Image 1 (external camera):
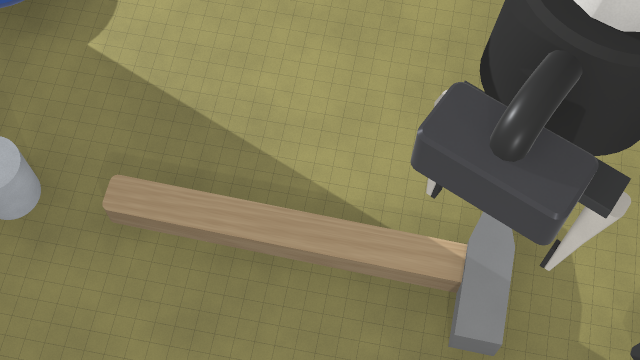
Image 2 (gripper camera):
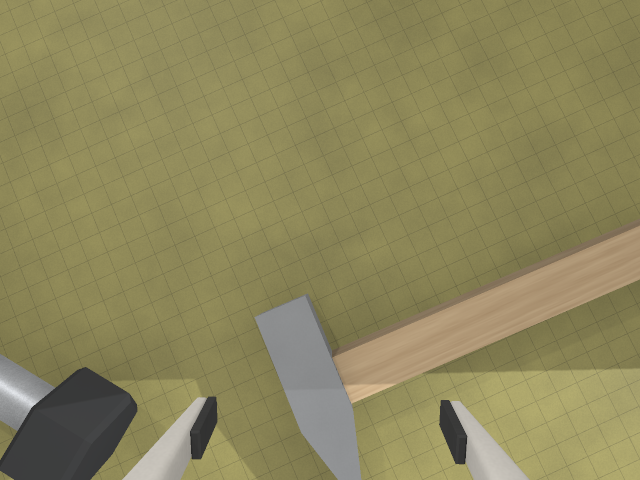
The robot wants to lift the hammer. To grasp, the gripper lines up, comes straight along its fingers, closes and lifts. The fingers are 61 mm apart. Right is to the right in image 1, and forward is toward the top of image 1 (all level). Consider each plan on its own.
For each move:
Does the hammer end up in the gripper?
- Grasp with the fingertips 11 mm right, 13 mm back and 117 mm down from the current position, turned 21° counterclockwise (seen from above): Yes
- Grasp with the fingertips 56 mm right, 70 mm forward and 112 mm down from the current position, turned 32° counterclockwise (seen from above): No
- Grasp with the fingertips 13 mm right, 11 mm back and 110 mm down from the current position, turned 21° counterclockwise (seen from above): Yes
